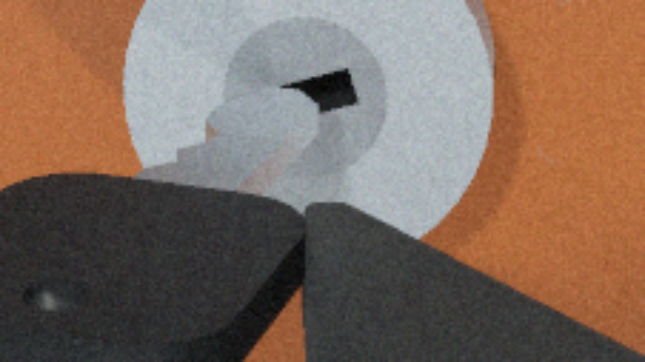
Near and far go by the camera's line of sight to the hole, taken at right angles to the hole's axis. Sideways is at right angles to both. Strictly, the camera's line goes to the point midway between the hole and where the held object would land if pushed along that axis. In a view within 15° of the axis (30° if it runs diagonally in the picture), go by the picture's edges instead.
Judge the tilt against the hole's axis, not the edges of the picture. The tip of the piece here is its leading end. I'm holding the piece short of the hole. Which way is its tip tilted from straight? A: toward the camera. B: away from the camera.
A
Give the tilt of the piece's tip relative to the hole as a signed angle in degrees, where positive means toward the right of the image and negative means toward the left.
+8°
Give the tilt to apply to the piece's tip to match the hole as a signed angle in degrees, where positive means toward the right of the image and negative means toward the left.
-8°
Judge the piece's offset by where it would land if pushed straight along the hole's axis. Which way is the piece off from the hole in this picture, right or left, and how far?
Left, 1.3 mm
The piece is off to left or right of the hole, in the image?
Left
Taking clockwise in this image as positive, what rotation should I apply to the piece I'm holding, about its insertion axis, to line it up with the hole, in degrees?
-18°
